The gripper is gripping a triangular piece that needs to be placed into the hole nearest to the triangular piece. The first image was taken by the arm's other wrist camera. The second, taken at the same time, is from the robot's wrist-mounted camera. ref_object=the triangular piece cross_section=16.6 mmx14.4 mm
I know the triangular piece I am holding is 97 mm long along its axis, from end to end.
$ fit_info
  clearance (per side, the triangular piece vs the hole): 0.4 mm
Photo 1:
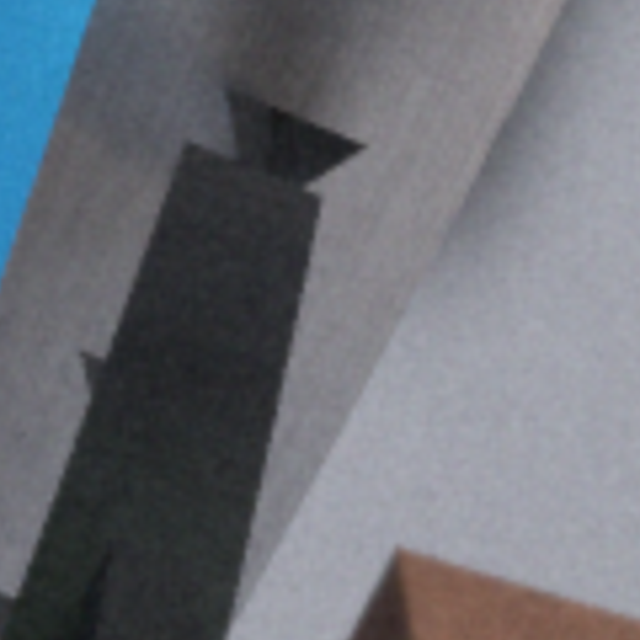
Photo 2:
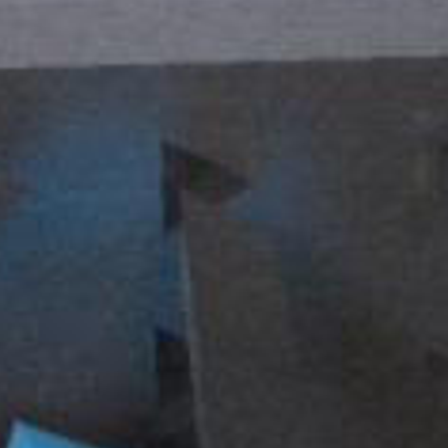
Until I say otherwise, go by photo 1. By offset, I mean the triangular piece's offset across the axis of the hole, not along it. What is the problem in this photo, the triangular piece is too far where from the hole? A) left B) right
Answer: A
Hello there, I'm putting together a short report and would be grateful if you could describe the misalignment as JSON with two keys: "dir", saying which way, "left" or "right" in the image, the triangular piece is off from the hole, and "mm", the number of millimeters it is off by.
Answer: {"dir": "left", "mm": 3}
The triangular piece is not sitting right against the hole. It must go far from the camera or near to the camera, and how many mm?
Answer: Near to the camera, by 2 mm.
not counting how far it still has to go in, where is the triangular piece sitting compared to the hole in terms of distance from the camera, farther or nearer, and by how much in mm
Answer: farther, 2 mm
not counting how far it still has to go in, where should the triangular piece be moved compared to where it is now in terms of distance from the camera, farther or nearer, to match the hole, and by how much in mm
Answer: nearer, 2 mm
